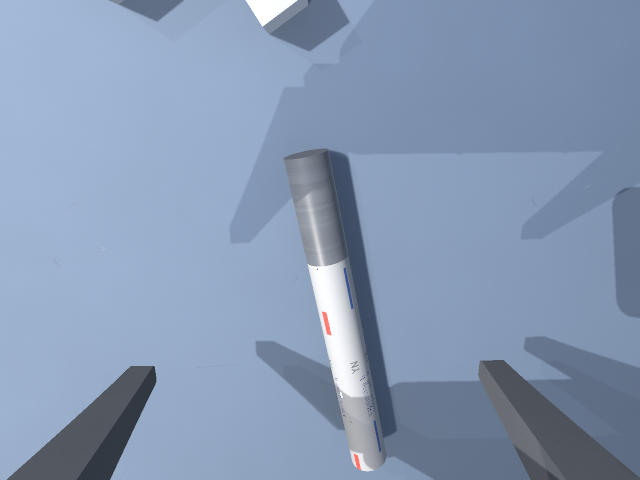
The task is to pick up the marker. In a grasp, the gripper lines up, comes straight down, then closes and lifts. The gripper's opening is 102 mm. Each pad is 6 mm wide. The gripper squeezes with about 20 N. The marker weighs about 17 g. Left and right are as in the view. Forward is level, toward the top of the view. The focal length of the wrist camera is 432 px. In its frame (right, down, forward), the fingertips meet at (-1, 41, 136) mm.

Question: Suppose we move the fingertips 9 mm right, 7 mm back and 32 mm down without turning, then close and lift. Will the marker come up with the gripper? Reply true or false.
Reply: false
